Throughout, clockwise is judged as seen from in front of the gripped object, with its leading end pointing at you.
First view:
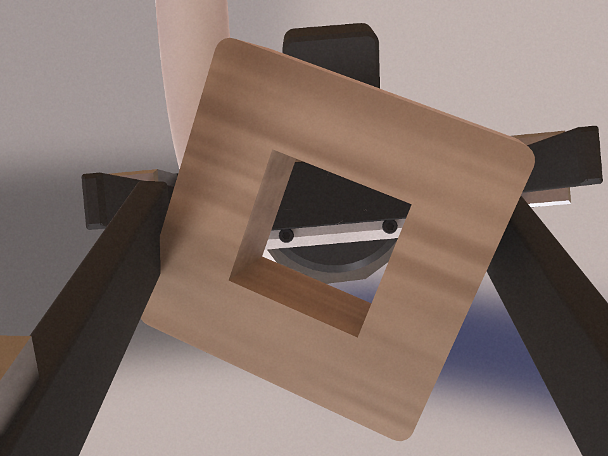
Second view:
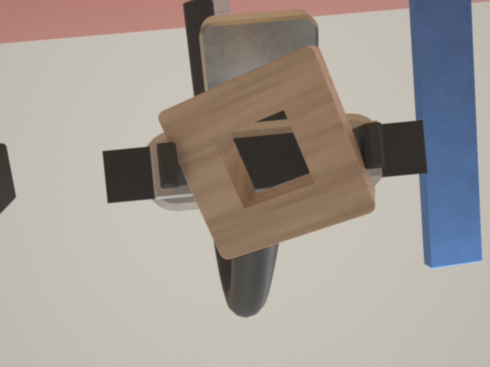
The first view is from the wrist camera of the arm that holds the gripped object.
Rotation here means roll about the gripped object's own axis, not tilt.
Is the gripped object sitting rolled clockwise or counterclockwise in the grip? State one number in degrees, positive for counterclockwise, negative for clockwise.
19
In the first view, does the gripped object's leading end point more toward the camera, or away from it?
away
